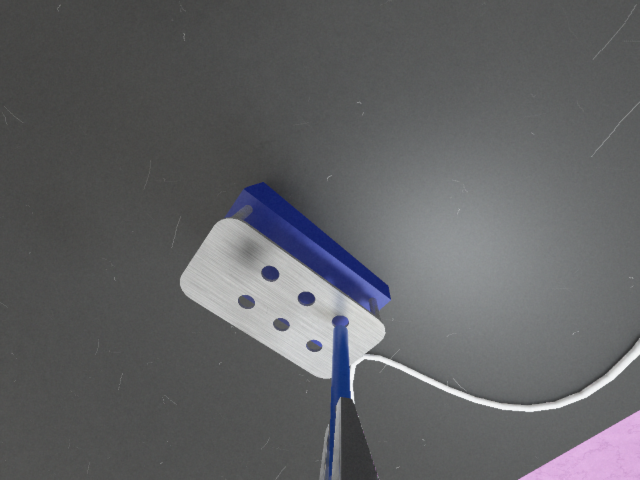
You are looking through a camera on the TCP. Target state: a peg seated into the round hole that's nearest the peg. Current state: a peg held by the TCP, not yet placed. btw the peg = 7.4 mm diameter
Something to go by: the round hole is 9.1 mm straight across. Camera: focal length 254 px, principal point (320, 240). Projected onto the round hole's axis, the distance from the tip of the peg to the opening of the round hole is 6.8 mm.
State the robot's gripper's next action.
It's lined up and straight, so push it straight in.

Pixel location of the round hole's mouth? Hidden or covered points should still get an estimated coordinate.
(340, 322)

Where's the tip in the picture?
(340, 330)

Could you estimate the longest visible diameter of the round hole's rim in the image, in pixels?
18

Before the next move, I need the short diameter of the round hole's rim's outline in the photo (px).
14

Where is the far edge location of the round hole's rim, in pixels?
(340, 329)

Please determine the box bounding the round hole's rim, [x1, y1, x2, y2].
[331, 315, 349, 329]

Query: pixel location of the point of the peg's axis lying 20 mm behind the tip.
(340, 365)

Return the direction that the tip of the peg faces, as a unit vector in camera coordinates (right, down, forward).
[0.07, -0.40, 0.91]

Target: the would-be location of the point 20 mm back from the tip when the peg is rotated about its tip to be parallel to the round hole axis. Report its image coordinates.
(340, 365)

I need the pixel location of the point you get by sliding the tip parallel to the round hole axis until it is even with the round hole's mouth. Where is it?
(340, 321)
